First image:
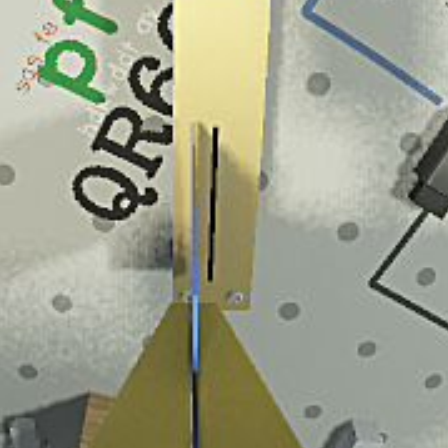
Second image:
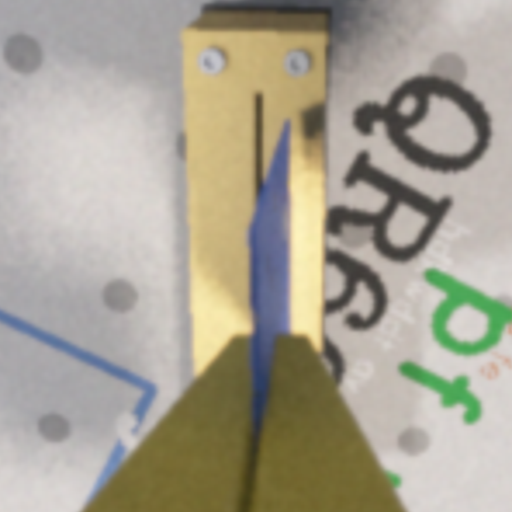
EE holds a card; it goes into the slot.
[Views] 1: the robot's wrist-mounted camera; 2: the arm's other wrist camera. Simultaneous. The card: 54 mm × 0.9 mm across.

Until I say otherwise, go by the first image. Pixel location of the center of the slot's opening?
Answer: [212, 208]
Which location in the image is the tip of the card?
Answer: [192, 205]
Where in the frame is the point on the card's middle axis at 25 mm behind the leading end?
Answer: [193, 246]
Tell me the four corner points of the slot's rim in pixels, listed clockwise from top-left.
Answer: [212, 128], [218, 128], [212, 280], [207, 280]
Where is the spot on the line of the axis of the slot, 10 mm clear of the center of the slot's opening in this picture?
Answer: [213, 221]
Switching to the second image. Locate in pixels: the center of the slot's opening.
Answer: [259, 228]
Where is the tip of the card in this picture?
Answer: [290, 254]
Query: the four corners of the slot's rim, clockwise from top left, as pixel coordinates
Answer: [253, 95], [262, 95], [264, 348], [256, 347]
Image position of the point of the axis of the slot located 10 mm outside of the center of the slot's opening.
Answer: [255, 244]
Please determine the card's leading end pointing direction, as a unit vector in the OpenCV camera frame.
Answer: [0.01, -0.34, 0.94]
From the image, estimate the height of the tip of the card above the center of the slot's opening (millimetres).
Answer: 5.6
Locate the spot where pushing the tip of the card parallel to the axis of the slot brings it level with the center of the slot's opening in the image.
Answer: [291, 245]
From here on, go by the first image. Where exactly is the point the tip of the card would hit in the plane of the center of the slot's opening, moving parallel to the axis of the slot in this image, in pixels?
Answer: [192, 198]
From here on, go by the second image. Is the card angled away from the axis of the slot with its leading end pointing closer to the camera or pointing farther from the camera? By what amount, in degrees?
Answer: 3° farther
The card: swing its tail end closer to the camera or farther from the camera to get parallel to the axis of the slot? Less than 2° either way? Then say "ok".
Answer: Farther
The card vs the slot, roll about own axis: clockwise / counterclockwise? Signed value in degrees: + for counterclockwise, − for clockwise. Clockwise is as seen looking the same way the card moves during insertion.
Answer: 1
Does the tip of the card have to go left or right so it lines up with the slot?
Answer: Left
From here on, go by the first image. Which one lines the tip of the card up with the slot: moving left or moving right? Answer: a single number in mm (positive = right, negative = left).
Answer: 6.3
